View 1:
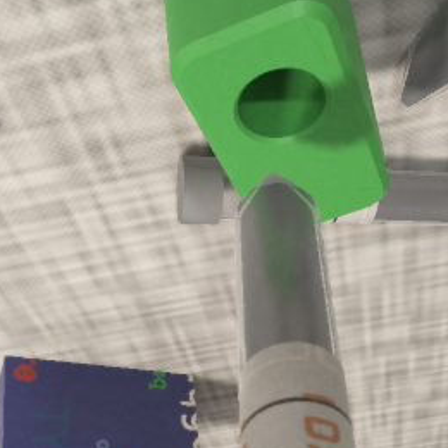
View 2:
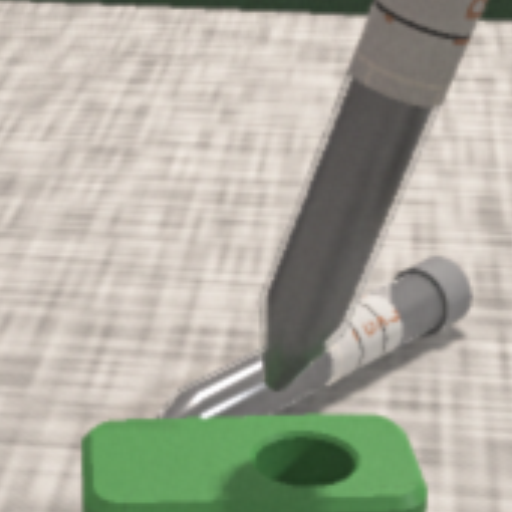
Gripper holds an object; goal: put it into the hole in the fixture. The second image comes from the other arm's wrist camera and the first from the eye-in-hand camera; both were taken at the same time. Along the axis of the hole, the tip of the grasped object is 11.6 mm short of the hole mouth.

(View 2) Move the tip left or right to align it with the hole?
Right
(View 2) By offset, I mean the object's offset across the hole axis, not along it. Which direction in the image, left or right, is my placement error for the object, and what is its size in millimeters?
Left, 5.9 mm
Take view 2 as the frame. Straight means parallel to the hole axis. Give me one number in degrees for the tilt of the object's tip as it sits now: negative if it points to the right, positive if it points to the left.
+18°
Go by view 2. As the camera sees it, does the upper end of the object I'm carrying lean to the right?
Yes
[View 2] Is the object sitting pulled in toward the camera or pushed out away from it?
Pushed out away from the camera, 4.3 mm.
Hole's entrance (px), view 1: x=282, y=107
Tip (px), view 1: x=272, y=180
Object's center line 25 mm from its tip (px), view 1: x=279, y=257
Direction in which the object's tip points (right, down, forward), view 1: [-0.01, -0.74, 0.67]
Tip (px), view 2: x=273, y=384
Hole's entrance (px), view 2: x=305, y=458
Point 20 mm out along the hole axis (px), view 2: x=310, y=353
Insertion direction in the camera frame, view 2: [0.00, 0.90, 0.45]
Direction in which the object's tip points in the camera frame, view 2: [-0.31, 0.84, 0.44]
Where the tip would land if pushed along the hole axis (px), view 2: x=271, y=443
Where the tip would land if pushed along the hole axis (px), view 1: x=266, y=135
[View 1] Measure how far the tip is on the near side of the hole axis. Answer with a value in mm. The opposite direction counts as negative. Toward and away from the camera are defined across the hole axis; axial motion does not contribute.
-6.1
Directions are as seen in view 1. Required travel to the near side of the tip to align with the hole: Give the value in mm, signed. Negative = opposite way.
6.1
